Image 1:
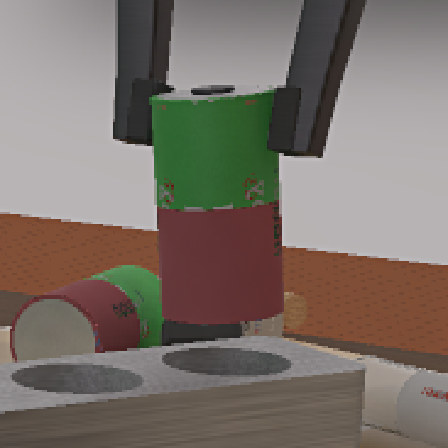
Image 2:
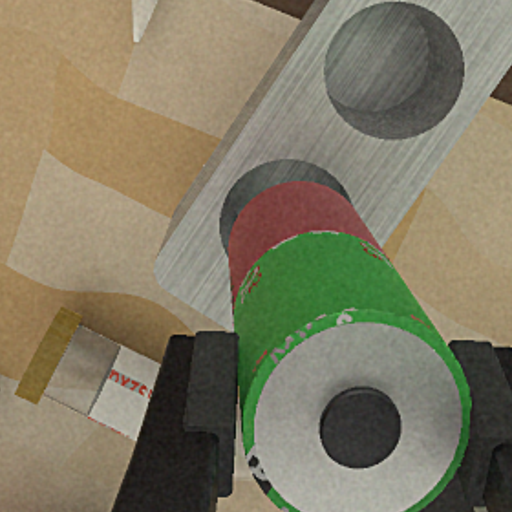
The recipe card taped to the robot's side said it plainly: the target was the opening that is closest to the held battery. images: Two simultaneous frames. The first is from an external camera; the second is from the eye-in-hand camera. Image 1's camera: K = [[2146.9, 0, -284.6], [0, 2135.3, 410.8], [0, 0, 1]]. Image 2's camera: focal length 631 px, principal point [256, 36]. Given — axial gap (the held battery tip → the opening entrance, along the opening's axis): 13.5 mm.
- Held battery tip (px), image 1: [222, 313]
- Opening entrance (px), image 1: [226, 361]
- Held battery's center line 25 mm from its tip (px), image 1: [218, 223]
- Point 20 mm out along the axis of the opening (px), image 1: [230, 290]
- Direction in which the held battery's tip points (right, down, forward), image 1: [0.09, 0.97, 0.22]
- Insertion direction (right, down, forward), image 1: [0.01, 0.97, 0.25]
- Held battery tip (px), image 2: [297, 248]
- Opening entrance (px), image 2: [287, 225]
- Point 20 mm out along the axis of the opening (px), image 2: [290, 260]
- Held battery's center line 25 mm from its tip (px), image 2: [315, 300]
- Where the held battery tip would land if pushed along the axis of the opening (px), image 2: [294, 226]
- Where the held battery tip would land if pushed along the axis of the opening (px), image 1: [220, 360]
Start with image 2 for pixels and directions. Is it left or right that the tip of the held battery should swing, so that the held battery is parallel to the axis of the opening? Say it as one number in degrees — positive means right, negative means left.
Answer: +5
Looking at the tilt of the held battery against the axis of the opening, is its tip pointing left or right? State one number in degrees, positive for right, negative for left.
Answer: -5
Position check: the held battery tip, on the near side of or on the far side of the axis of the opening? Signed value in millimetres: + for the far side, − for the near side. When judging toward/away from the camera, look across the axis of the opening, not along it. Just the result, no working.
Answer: +0.4
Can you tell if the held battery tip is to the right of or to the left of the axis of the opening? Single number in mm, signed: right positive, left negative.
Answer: +1.8
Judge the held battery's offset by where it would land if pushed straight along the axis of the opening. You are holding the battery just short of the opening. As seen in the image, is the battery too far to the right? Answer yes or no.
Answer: Yes
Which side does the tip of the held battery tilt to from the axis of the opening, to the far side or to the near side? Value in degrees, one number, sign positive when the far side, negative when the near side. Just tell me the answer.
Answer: +1
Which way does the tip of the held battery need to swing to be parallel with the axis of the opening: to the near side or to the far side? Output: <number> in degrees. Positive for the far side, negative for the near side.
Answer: -1
